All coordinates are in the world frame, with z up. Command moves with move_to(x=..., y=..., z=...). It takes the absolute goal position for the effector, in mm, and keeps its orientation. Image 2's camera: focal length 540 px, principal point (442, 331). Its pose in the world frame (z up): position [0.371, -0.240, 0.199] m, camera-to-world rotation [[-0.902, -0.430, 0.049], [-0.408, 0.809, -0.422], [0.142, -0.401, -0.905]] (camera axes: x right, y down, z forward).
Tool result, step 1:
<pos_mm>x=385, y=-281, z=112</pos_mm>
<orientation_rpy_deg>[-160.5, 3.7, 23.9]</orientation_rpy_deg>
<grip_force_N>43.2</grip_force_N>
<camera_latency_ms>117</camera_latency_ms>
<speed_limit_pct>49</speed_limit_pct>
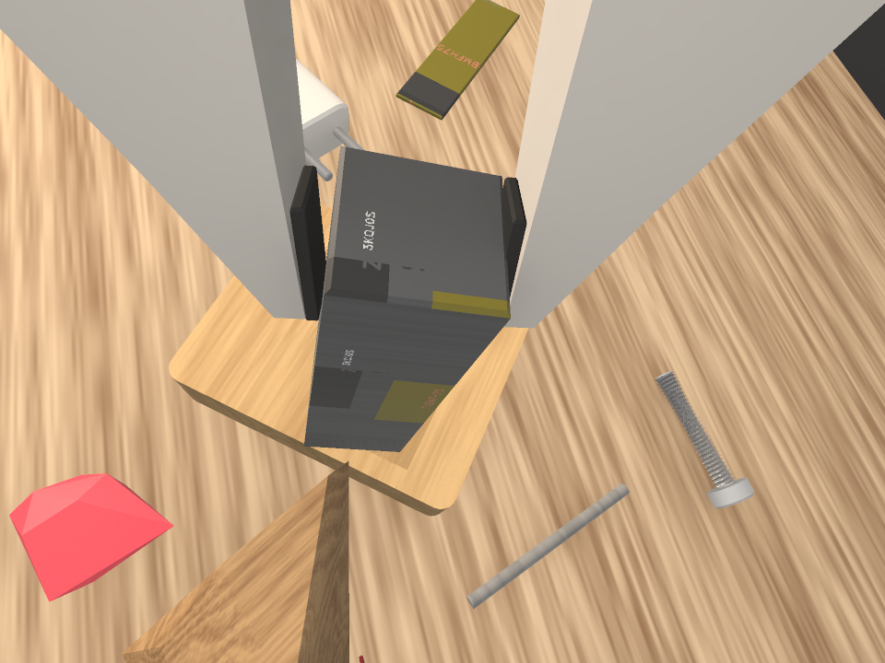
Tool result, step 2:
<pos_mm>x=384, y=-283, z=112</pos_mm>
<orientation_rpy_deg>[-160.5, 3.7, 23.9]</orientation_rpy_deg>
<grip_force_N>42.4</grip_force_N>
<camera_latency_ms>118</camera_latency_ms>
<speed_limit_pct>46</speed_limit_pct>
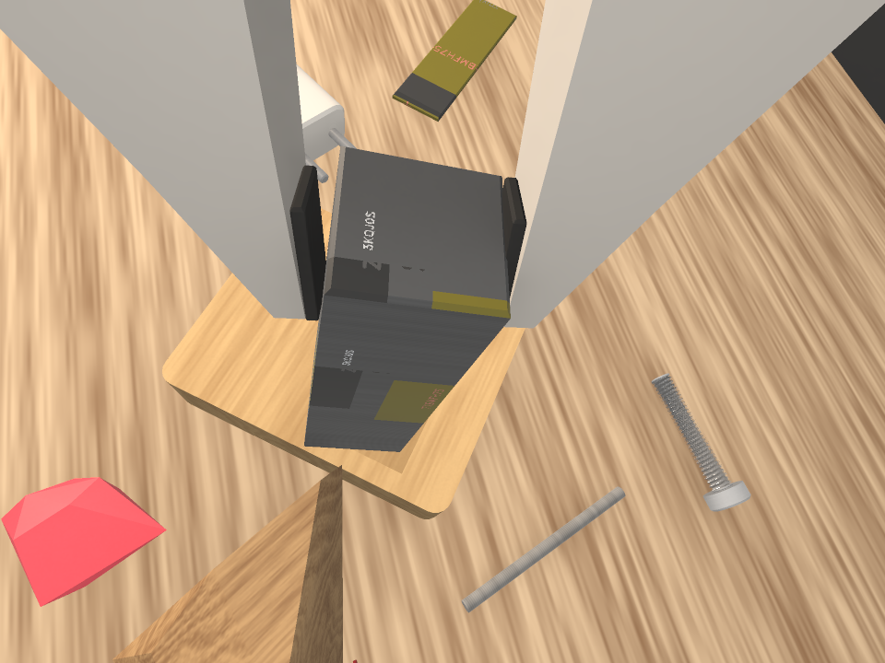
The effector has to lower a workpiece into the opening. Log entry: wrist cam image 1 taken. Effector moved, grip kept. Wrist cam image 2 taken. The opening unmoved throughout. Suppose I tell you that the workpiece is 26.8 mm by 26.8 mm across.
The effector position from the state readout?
x=384, y=-283, z=112
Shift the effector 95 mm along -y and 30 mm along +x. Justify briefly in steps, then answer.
Now at x=384, y=-283, z=112
Move by x=30, y=-95, z=0
x: 384 + 30 = 414
y: -283 - 95 = -378
z: 112 + 0 = 112
So: move_to(x=414, y=-378, z=112)
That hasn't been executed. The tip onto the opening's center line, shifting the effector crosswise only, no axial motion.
move_to(x=378, y=-289, z=112)
